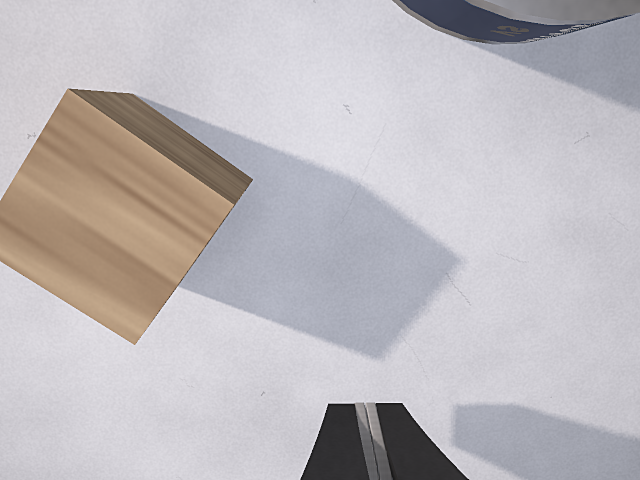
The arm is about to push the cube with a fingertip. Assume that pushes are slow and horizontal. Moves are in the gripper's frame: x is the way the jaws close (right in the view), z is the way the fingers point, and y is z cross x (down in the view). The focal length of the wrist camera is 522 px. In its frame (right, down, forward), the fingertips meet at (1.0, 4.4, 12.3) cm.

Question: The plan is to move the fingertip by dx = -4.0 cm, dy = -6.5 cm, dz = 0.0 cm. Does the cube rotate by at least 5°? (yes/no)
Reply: yes
